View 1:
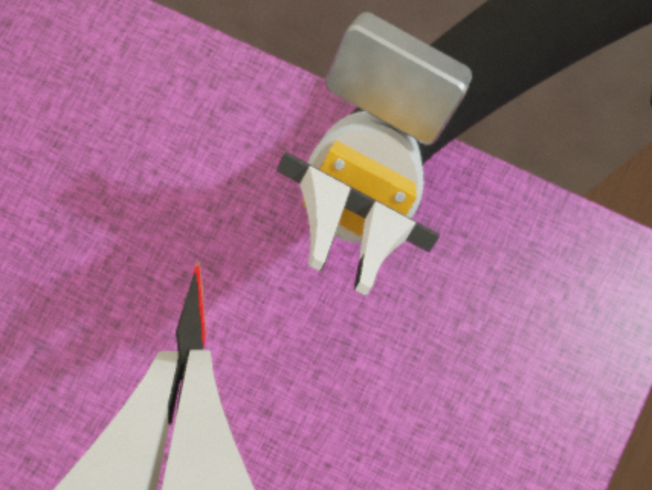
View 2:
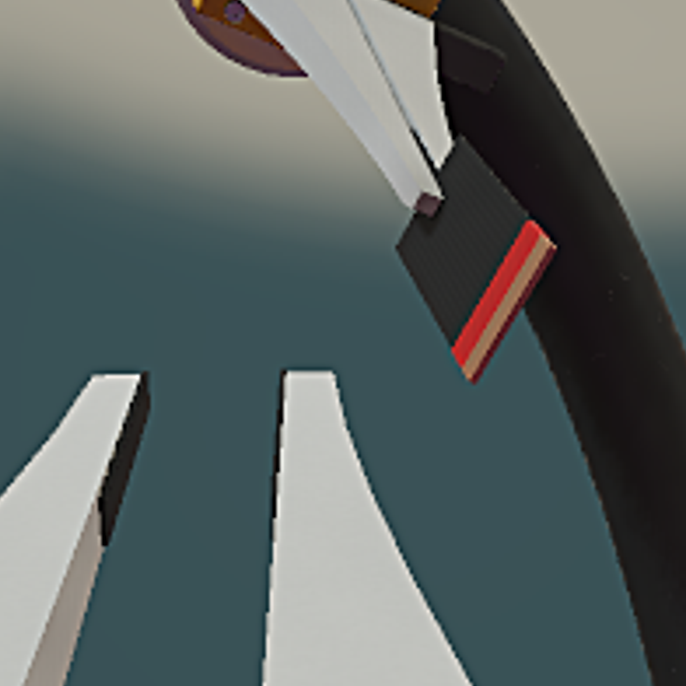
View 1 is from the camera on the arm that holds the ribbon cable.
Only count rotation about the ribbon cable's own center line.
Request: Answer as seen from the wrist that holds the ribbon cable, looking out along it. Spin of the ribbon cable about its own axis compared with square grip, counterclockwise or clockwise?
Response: counterclockwise

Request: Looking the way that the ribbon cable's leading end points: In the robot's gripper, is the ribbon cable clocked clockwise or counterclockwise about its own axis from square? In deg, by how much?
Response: counterclockwise, 3°

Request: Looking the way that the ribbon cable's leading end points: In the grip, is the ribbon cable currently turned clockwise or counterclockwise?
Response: counterclockwise
